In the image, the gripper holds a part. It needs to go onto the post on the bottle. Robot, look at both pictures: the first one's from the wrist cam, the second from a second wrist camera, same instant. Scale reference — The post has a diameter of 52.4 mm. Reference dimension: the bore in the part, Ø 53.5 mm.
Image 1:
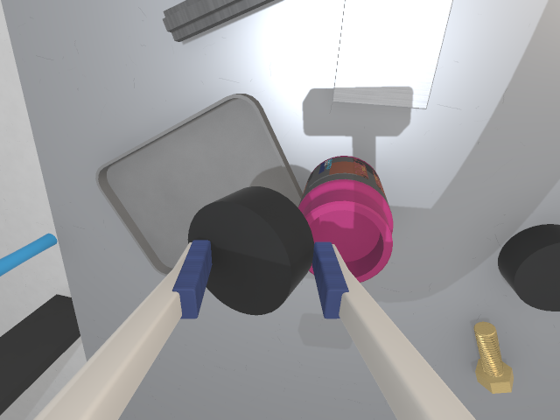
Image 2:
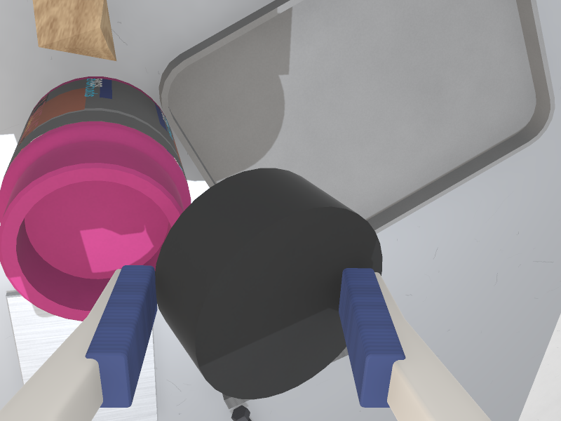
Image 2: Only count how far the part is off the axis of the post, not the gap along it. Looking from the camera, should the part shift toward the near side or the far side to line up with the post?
Near side
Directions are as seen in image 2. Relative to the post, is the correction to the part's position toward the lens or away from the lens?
Toward the lens
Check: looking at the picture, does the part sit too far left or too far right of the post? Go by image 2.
Too far right
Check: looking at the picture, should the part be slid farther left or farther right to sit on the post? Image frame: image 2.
Farther left
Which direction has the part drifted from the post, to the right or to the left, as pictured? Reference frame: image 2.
It has drifted to the right.
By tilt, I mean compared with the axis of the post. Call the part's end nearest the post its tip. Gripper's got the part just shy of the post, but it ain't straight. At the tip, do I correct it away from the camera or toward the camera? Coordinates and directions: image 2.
Away
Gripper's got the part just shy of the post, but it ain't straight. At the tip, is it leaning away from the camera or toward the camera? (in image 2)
Toward
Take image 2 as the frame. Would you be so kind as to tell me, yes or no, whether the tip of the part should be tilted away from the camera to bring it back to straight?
Yes
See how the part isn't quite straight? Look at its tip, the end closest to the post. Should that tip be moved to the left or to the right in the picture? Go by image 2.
Right
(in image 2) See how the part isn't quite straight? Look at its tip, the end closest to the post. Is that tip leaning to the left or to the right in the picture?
Left
